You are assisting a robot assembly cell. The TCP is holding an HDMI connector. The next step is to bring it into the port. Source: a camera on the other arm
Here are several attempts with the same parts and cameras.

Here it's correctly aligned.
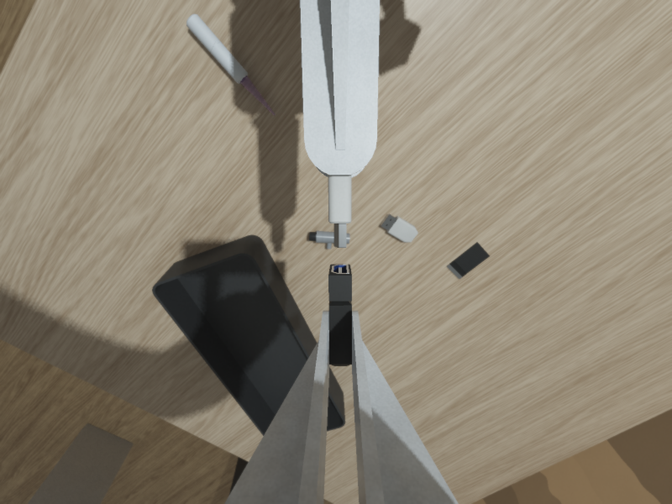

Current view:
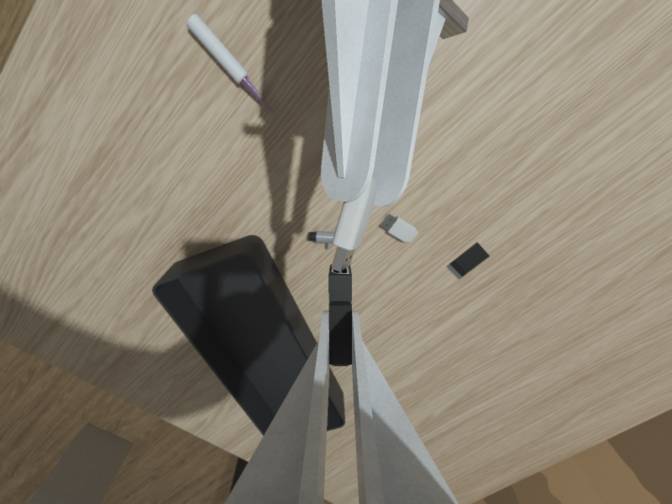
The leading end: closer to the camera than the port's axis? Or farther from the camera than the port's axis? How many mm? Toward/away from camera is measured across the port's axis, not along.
0 mm
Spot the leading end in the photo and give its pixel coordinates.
(340, 266)

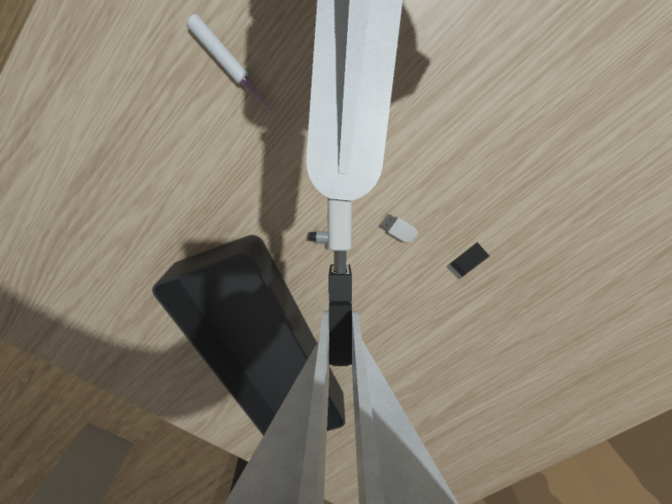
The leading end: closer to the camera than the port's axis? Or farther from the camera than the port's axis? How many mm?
Closer, 2 mm
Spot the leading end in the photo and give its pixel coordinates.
(340, 266)

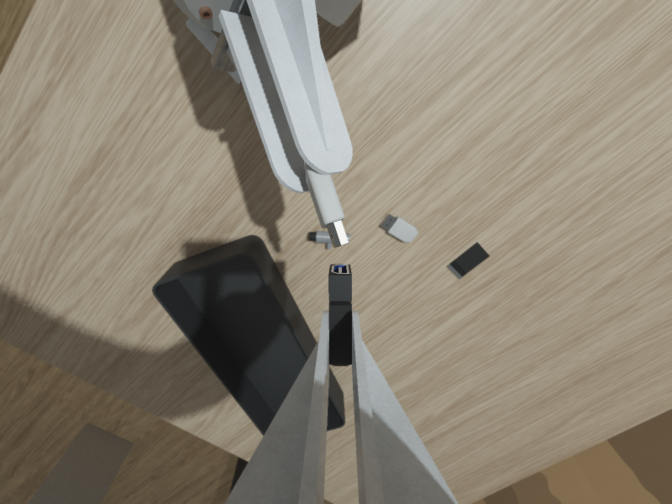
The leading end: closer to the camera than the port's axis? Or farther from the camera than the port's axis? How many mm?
0 mm
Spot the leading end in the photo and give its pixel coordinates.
(340, 245)

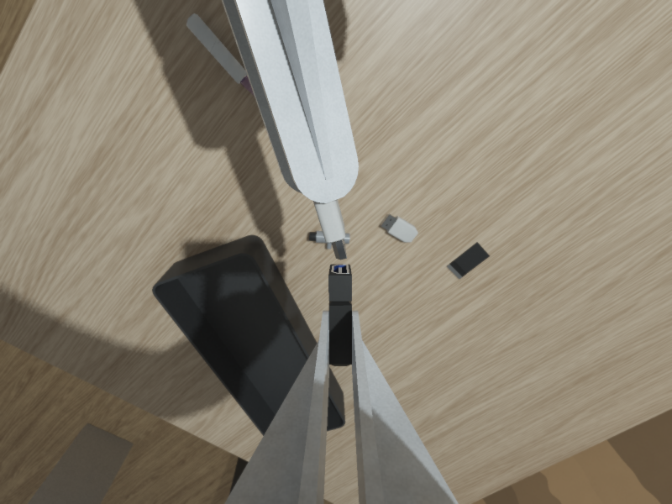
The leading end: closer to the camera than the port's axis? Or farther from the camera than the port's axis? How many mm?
Farther, 11 mm
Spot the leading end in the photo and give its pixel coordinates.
(341, 252)

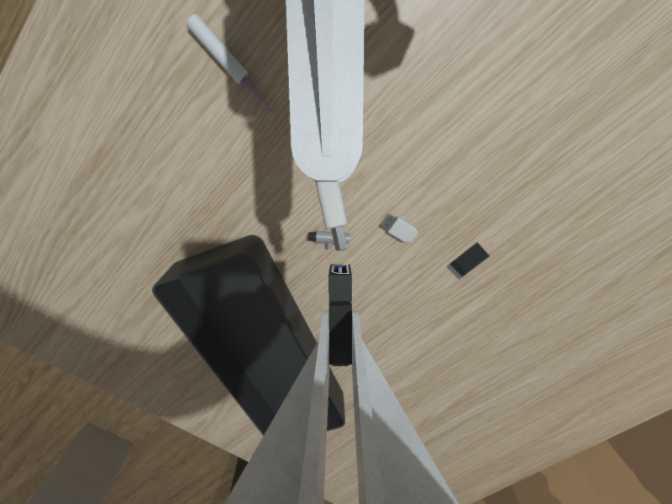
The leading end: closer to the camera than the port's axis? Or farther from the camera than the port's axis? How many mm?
Farther, 2 mm
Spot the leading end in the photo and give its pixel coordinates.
(341, 247)
